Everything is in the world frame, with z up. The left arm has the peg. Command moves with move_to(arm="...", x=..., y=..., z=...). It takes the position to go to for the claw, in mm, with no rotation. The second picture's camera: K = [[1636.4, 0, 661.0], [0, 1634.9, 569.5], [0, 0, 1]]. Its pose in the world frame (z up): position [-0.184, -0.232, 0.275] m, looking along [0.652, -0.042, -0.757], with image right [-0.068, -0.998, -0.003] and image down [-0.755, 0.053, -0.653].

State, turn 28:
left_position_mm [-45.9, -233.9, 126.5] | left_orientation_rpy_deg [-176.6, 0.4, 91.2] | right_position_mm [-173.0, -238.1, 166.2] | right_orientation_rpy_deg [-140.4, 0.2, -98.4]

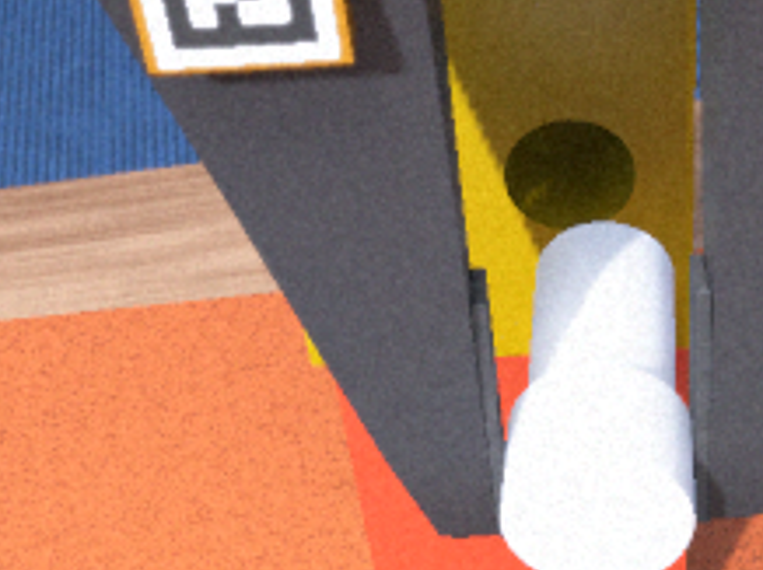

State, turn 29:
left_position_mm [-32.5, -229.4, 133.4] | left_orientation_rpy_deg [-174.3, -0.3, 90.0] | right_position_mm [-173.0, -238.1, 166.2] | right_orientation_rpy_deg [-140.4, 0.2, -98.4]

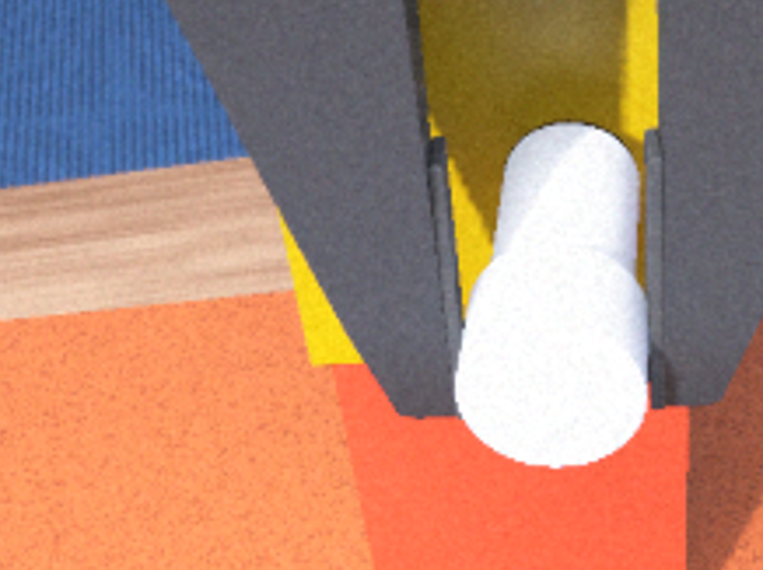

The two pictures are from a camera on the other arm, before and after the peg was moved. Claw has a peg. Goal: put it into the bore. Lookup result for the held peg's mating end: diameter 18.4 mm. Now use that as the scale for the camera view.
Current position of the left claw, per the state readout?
[-32.5, -229.4, 133.4]

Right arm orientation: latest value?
[-140.4, 0.2, -98.4]

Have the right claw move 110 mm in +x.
move_to(arm="right", x=-63.0, y=-238.1, z=166.2)

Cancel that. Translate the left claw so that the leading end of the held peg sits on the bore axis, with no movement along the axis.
move_to(arm="left", x=-32.5, y=-229.2, z=128.7)
